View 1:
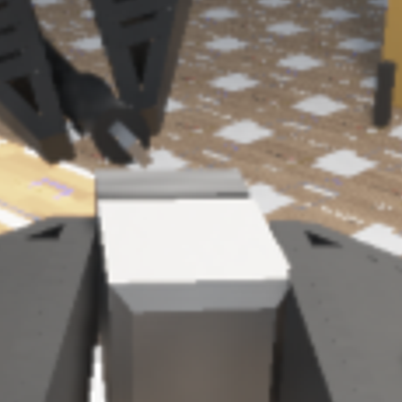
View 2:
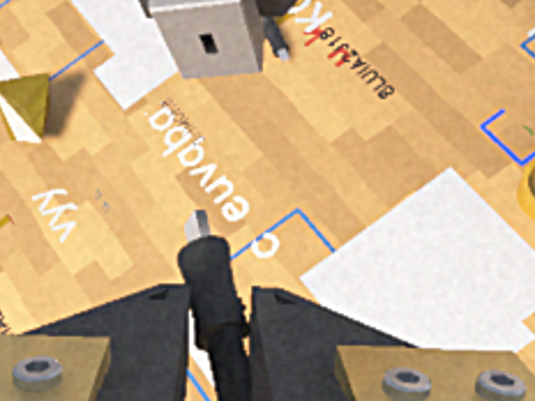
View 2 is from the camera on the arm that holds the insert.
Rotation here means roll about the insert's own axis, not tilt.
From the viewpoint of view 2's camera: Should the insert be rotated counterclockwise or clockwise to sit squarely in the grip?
counterclockwise

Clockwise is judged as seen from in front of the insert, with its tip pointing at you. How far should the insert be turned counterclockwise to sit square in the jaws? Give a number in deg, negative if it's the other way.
-22.2

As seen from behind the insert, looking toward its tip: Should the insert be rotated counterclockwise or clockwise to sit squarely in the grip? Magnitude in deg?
counterclockwise, 22.2 degrees

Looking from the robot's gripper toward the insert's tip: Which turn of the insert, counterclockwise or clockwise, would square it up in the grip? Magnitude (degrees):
counterclockwise, 22.2 degrees

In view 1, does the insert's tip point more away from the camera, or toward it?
toward

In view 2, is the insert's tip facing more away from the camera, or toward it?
away
